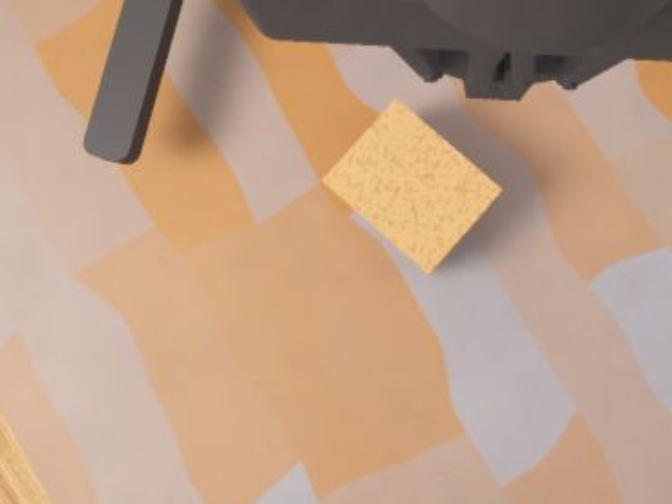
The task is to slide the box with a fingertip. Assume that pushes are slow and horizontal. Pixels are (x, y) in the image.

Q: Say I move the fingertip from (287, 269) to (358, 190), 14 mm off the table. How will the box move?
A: It slides, and turns clockwise by about 20° (seen from above).
